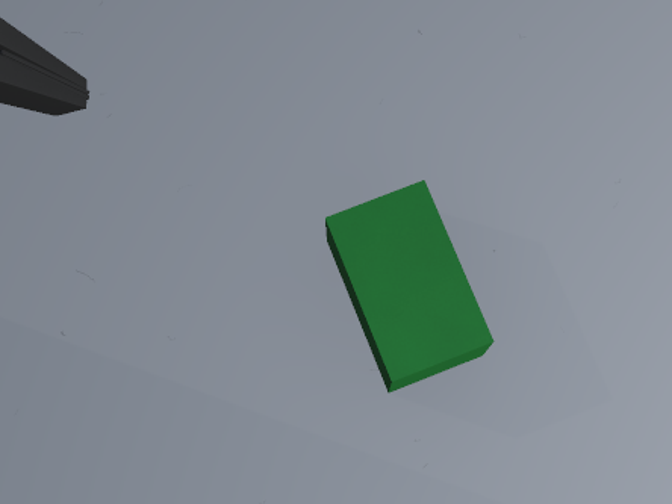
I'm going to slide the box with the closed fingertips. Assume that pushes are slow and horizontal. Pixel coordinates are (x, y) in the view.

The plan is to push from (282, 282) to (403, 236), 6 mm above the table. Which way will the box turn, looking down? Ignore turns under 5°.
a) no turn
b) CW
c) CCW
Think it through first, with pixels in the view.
In the view, it goes mostly right.
The center of mass is at (406, 288). Projected to the push's height, it's at (404, 294).
The push's line passes above the center of mass.
Pushing right, above the center of mass, turns it clockwise.
Answer: b
